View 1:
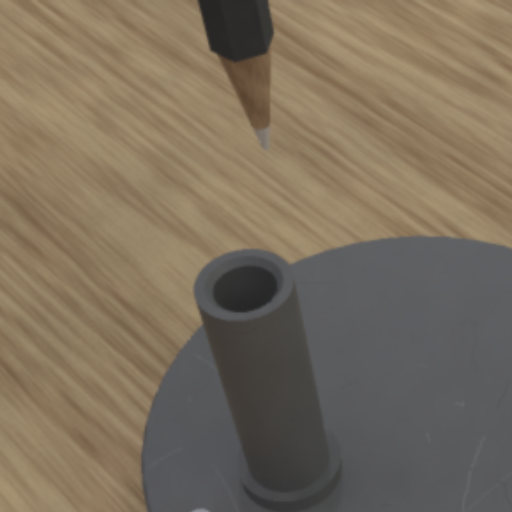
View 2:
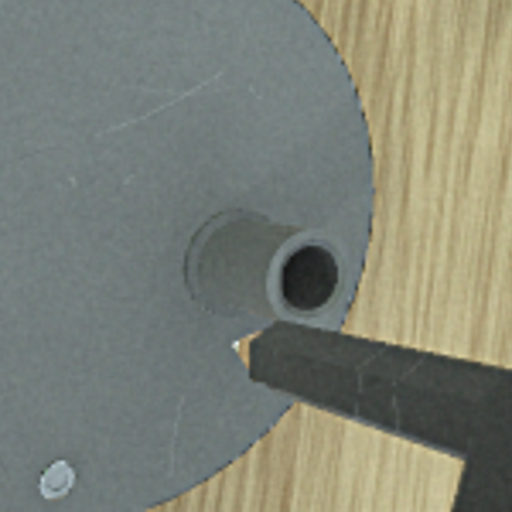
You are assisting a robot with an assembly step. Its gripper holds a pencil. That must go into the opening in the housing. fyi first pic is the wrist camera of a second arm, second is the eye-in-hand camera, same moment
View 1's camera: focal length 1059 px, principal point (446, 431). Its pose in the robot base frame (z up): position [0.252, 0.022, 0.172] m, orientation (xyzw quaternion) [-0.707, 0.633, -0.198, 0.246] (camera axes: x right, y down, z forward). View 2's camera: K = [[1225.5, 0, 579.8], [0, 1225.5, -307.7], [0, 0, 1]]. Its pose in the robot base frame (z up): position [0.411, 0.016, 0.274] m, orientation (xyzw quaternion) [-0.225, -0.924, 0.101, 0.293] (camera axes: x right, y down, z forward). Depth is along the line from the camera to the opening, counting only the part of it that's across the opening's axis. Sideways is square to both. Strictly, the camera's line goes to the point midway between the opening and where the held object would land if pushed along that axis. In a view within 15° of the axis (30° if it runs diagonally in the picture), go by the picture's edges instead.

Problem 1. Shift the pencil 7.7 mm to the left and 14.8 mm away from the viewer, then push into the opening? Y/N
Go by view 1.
No. That move goes the wrong way. Tilt the pencil's tail end 2.0° away from the viewer, pivoting on its leading end. Move the pencil 7.7 mm to the left and 14.8 mm toward the viewer. Then guide it straight in.
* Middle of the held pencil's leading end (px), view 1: (266, 148)
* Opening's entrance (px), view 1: (243, 283)
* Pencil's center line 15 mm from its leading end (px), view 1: (247, 62)
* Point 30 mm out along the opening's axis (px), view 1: (200, 115)
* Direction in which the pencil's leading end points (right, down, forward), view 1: [0.04, 0.57, 0.82]
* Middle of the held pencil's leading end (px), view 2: (236, 344)
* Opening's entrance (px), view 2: (311, 278)
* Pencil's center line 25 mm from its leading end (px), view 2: (293, 361)
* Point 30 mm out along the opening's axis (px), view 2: (378, 292)
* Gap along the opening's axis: 11.9 mm
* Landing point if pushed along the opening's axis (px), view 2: (216, 336)
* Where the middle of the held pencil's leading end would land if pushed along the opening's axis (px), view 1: (278, 209)
